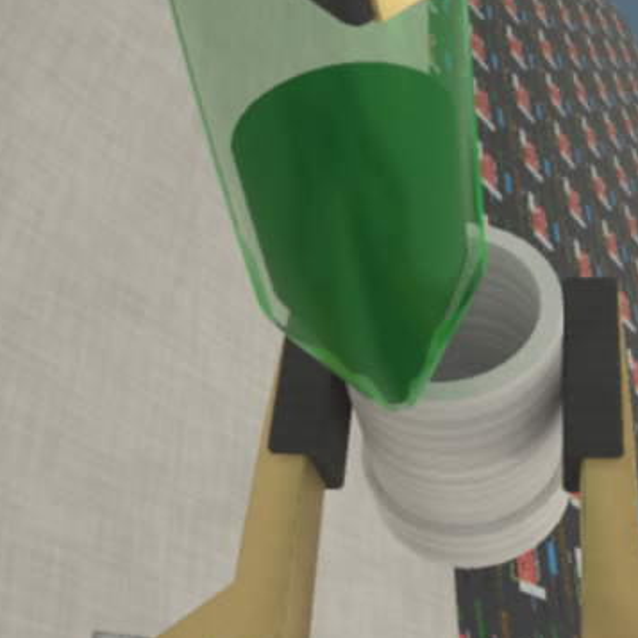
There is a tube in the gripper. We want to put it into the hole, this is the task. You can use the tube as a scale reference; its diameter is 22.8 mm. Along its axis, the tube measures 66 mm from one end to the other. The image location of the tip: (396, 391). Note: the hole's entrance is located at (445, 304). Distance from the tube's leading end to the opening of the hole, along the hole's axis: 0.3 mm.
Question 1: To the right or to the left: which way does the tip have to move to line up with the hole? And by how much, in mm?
Right, 7.5 mm
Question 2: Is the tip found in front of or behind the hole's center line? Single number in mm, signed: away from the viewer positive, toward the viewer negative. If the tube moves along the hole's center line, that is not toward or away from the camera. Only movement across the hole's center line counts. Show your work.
Tip at (396, 391), hole at (445, 304)
Gap along the axis ≈ 0.3 mm
Pushed straight in, it lands at (397, 392)
Its miss has a component of 78.1 px toward the viewer
Scale that way ≈ 6.65 px/mm
Offset = 78.1 / 6.65 = 11.7 mm
So: -11.7
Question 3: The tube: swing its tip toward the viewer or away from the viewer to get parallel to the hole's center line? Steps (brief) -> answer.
If it were straight, the tube would be seen about 36° from end-on
It's seen about 39° from end-on
Its back end leans 39 - 36 = 3° away from the viewer, so its tip points toward the viewer
So: Away
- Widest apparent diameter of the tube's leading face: 50 px
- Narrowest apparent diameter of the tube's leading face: 39 px
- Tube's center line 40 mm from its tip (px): (336, 92)
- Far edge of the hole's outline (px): (431, 238)
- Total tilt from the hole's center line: 2°
